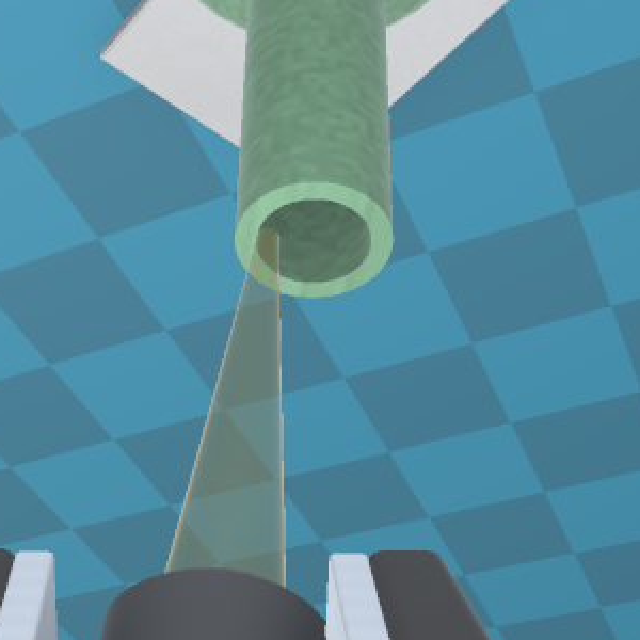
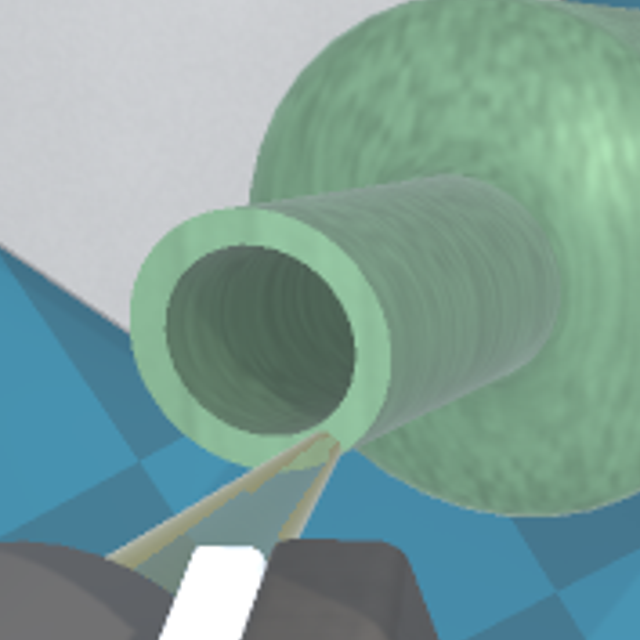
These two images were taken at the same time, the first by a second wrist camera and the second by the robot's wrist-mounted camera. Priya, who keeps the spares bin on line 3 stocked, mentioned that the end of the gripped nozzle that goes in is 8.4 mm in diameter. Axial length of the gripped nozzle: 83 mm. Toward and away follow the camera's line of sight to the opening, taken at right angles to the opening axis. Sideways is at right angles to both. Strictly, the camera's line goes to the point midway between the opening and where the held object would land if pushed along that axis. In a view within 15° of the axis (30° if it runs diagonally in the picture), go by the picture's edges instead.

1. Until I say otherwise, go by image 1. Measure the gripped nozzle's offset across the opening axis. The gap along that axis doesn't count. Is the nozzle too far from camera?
No
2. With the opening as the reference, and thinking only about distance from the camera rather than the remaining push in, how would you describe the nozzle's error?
Closer to the camera than the target
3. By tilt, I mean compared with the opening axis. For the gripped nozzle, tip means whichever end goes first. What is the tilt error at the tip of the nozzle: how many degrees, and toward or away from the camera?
6° away from the camera
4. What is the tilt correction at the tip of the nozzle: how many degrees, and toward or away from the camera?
6° toward the camera
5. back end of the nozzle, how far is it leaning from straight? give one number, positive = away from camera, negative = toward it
-6°
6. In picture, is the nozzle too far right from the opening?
No
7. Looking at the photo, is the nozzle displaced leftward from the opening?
Yes
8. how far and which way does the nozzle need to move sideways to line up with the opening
4 mm right
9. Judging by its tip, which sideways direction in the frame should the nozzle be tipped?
Left
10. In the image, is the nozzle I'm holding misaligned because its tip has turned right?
Yes
